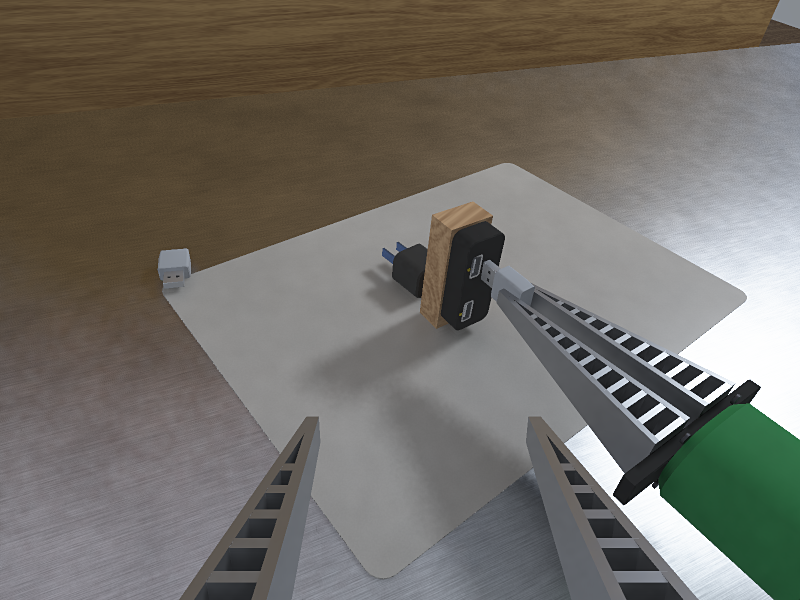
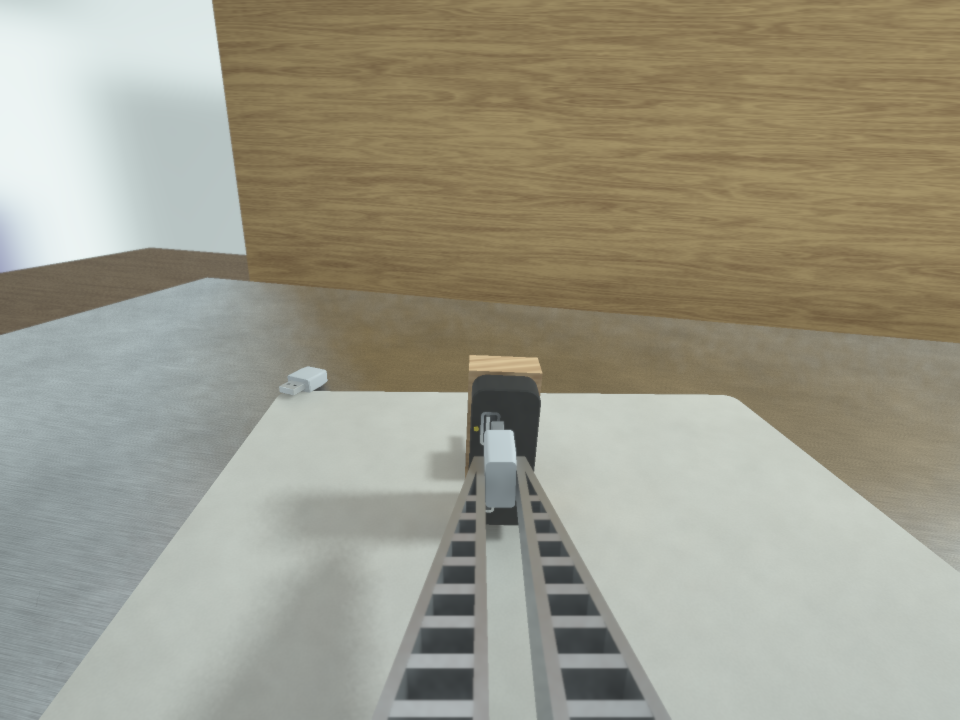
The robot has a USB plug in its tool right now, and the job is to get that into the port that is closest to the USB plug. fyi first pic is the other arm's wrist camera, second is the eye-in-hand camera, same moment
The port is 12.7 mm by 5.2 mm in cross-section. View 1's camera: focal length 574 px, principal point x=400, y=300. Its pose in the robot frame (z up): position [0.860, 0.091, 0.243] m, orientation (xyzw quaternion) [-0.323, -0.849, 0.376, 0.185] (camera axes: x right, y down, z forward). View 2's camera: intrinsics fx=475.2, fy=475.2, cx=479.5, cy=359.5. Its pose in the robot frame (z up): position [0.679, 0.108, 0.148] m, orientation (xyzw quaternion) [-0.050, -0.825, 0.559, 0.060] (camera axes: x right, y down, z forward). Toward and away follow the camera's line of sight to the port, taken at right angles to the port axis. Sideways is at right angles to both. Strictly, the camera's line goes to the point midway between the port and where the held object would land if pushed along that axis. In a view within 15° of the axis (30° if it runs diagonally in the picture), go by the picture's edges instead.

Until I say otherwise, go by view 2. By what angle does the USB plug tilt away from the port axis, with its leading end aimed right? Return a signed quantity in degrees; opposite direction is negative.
0
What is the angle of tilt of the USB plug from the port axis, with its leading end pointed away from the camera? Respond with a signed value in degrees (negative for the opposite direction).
0
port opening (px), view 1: x=476, y=266
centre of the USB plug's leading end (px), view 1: x=484, y=269
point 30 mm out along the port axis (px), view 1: x=513, y=297
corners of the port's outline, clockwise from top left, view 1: x=474, y=258, x=481, y=256, x=477, y=274, x=470, y=277
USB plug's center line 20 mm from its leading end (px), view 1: x=509, y=289
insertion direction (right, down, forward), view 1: [-0.57, -0.57, 0.60]
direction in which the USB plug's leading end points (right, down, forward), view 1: [-0.57, -0.57, 0.60]
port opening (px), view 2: x=490, y=429
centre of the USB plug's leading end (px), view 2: x=497, y=434
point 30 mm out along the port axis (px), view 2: x=491, y=474
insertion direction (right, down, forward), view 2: [0.00, -0.37, 0.93]
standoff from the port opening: 4.2 mm
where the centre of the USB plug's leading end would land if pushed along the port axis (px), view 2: x=497, y=429
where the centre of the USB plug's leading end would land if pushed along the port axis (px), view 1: x=479, y=265
